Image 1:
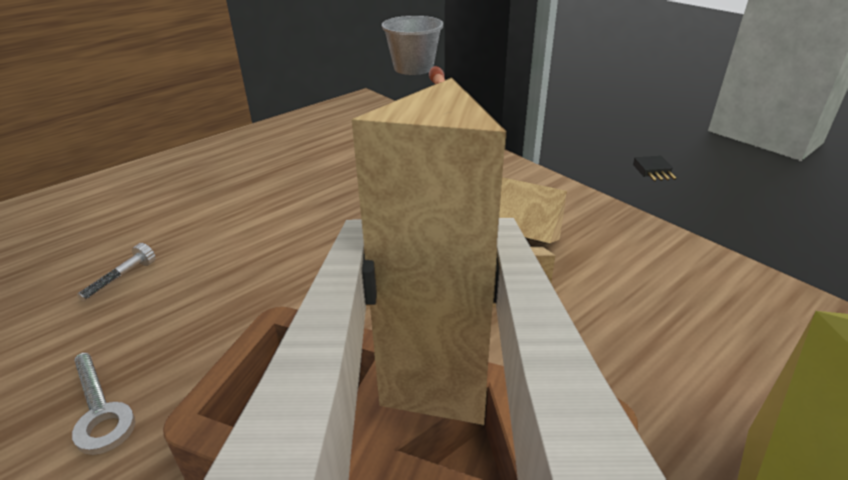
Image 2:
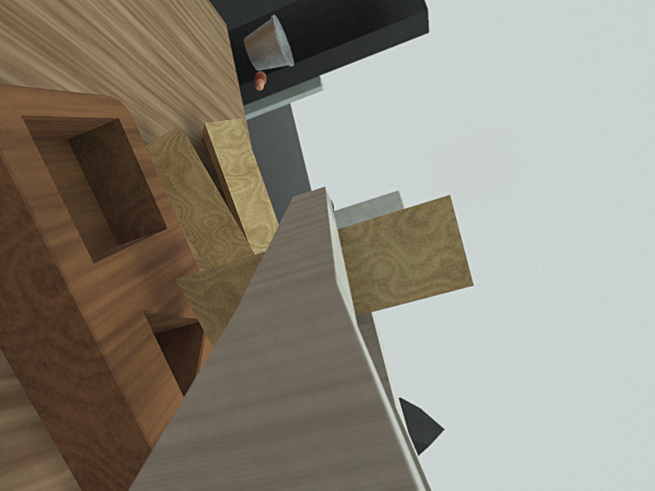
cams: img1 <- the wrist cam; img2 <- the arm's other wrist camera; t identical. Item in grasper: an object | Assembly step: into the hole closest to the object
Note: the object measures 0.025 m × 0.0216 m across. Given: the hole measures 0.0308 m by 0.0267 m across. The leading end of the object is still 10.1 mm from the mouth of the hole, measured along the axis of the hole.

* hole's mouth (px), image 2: (183, 345)

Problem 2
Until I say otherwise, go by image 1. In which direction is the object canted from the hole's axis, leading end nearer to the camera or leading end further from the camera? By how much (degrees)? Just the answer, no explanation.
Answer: 0.0°
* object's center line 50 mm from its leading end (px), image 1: (436, 221)
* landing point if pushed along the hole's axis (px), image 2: (175, 312)

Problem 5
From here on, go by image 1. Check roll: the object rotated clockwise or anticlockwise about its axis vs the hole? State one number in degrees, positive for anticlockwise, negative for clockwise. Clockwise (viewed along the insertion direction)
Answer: 8.4

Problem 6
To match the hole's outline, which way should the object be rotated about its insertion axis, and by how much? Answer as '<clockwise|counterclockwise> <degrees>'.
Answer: clockwise 8.4

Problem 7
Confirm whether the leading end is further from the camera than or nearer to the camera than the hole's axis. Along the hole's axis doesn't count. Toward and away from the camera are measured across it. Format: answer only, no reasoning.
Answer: further
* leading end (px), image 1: (437, 390)
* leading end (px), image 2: (205, 303)
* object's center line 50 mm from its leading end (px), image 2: (370, 255)
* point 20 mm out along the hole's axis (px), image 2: (244, 329)
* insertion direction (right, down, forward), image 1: [0.02, 0.81, 0.58]
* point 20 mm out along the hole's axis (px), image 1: (471, 385)

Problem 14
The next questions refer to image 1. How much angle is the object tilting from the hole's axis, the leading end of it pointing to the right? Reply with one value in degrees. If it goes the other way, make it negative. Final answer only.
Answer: 0.0
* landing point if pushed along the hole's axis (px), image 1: (437, 416)
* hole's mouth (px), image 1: (469, 438)

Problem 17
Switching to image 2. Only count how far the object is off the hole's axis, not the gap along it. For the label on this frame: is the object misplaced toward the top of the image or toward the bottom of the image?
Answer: Top

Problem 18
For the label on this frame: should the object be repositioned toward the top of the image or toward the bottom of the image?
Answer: Bottom
